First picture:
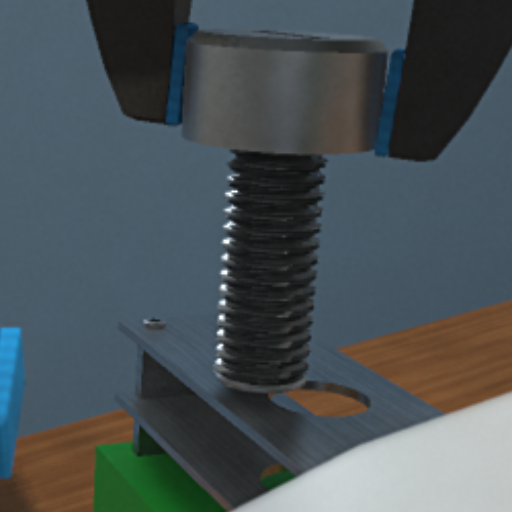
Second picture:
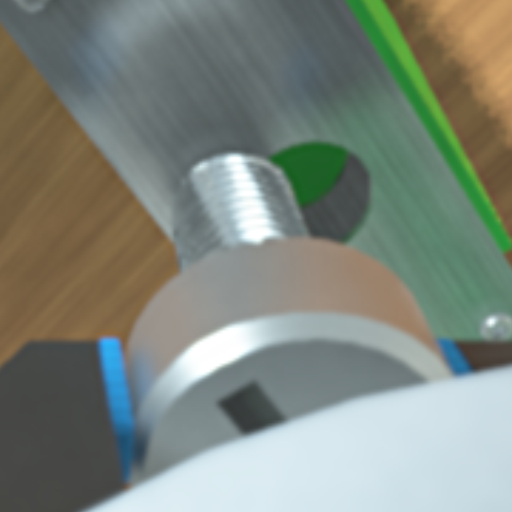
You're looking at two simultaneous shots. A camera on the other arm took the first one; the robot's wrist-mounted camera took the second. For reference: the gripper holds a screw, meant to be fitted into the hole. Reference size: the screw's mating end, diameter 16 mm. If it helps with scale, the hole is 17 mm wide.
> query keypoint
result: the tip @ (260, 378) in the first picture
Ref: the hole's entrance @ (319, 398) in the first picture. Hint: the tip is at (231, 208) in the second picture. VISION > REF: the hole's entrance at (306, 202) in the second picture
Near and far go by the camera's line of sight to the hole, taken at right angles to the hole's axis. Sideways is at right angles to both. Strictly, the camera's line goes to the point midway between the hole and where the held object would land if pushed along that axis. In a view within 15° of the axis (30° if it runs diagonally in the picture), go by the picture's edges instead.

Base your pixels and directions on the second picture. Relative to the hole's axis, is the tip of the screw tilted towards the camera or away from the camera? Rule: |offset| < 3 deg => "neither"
neither
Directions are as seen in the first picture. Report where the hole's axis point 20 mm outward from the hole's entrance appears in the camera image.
(332, 280)
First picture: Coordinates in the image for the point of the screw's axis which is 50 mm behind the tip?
(284, 68)
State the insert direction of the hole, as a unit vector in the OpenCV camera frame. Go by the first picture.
[-0.05, 0.94, 0.34]
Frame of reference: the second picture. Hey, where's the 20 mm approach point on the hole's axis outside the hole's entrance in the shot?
(336, 274)
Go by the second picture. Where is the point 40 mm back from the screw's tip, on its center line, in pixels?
(274, 376)
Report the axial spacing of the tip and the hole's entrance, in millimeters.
1.9 mm
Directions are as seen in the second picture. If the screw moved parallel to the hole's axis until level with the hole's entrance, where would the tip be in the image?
(229, 202)
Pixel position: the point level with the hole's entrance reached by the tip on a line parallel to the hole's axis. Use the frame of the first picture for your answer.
(259, 389)
